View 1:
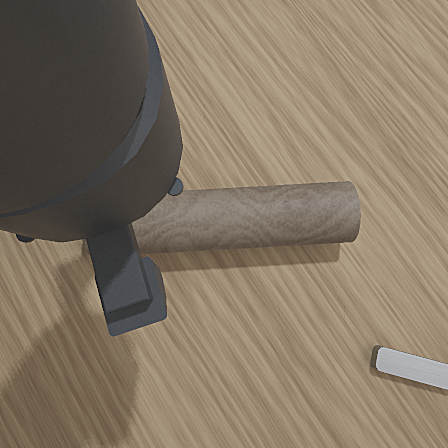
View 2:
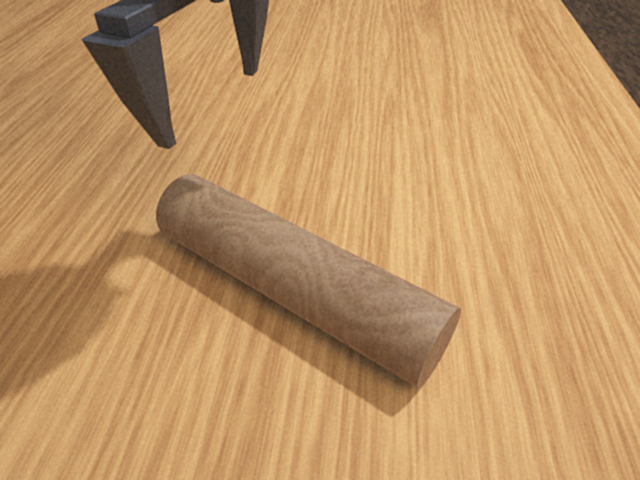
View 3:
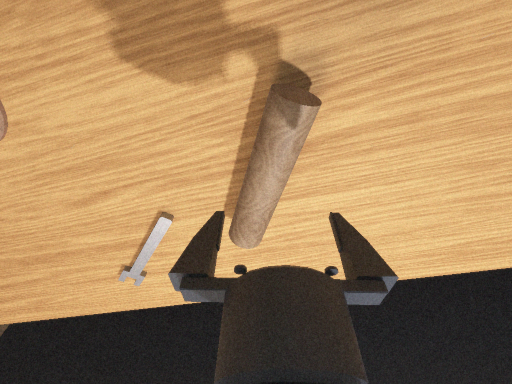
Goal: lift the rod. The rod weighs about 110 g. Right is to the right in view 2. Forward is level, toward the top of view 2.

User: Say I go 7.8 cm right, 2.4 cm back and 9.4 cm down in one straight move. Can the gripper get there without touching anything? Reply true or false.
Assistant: false
